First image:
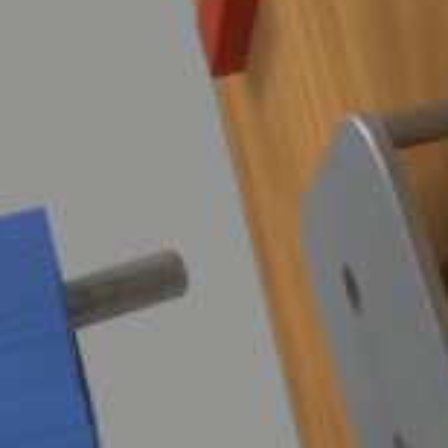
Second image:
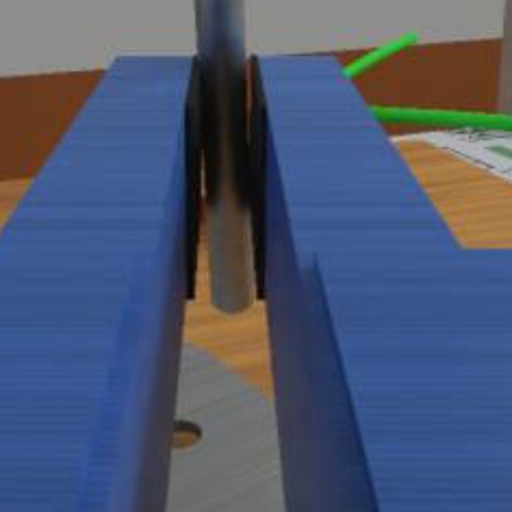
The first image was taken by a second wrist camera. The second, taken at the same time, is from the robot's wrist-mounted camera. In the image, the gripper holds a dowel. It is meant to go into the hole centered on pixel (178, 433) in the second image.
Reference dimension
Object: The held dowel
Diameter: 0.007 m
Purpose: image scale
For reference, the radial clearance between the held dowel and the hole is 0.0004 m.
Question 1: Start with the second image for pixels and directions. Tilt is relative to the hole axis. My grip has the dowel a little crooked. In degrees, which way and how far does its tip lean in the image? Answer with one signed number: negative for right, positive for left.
-2.5°
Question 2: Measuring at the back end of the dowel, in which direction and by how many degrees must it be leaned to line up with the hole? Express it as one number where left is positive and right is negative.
-2.5°
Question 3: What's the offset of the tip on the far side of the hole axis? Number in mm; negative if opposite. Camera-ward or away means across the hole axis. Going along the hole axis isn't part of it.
0.3
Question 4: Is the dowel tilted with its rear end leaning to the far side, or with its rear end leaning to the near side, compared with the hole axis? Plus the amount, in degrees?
Near side, 6.5 degrees
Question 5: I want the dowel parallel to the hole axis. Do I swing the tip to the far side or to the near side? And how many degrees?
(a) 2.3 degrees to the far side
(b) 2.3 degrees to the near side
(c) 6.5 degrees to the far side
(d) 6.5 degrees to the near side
d
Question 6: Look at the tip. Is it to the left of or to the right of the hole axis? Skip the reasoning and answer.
Right
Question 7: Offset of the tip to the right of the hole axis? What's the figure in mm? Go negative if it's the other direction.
8.8
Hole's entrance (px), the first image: (352, 291)
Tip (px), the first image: (183, 269)
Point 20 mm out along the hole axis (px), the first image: (213, 322)
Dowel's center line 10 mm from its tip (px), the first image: (115, 291)
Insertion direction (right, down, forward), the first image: [0.97, -0.23, -0.08]
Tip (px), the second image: (232, 305)
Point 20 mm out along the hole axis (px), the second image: (177, 322)
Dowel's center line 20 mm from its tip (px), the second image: (227, 191)
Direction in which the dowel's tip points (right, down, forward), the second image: [0.04, 0.94, 0.34]
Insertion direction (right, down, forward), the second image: [0.00, 0.97, 0.23]
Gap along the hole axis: 22.6 mm
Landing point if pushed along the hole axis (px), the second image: (232, 431)
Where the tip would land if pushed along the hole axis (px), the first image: (342, 233)
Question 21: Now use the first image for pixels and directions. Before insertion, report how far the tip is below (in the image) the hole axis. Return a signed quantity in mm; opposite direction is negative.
-8.2
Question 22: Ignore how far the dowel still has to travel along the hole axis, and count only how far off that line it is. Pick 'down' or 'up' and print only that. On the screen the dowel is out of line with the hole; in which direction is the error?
up
